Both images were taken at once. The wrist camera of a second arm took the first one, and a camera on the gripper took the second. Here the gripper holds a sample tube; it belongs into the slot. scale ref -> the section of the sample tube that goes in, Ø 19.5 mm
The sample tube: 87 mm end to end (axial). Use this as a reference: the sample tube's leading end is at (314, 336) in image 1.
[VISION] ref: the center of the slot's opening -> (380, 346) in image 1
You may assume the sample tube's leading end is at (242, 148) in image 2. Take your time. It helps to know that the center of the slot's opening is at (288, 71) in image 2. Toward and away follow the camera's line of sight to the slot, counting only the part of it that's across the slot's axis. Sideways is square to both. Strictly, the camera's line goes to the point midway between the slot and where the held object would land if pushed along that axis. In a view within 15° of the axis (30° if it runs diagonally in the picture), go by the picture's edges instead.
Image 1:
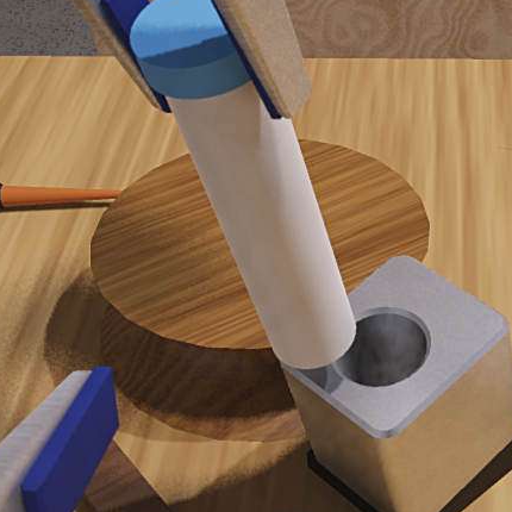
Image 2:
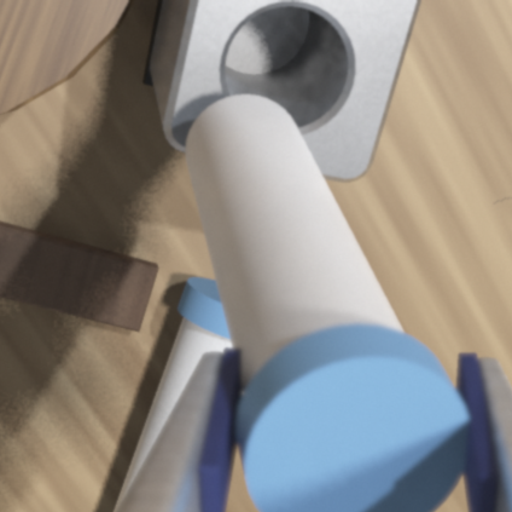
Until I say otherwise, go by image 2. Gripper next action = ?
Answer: Shift the sample tube 13.0 mm right and 4.8 mm closer to the camera. Then slide it straight in.
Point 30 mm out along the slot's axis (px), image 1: (357, 259)
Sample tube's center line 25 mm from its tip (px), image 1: (287, 264)
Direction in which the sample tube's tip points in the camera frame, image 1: [0.16, 0.61, 0.77]
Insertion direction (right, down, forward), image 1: [0.14, 0.64, 0.76]
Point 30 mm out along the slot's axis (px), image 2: (321, 123)
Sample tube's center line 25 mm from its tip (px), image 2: (265, 208)
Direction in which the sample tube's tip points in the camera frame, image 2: [-0.17, -0.46, 0.87]
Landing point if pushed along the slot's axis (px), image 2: (234, 129)
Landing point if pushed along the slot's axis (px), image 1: (323, 364)
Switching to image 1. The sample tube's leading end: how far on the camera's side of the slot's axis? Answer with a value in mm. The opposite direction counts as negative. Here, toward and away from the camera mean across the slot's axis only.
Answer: +0.4
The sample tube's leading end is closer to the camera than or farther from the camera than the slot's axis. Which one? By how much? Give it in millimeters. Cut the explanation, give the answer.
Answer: 0.4 mm closer
